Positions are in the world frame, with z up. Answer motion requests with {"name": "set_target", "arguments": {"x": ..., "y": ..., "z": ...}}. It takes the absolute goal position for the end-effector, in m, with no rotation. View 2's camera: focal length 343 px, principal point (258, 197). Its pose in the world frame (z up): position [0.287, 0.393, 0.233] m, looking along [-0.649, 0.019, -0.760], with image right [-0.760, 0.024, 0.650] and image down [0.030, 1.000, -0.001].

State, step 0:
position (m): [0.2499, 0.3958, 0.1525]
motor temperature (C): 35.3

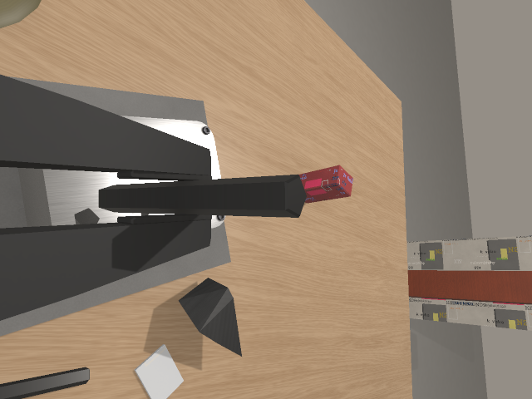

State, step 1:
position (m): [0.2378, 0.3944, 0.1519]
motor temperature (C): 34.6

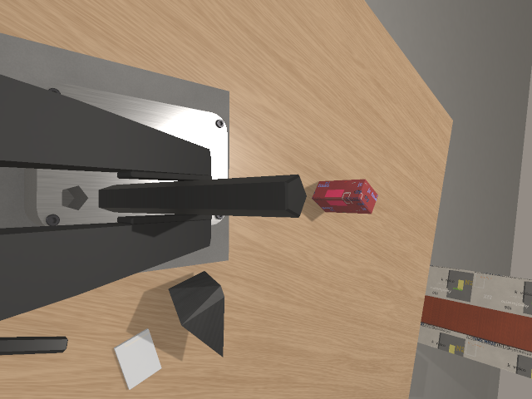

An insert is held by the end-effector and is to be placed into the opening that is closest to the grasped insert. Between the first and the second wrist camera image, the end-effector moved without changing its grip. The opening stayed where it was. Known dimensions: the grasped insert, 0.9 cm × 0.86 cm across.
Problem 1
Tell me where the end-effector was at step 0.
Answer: [0.2499, 0.3958, 0.1525]
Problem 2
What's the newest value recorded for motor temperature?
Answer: 34.6 C
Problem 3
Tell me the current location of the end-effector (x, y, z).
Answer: [0.2378, 0.3944, 0.1519]
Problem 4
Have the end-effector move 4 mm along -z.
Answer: {"name": "set_target", "arguments": {"x": 0.2378, "y": 0.3944, "z": 0.1479}}
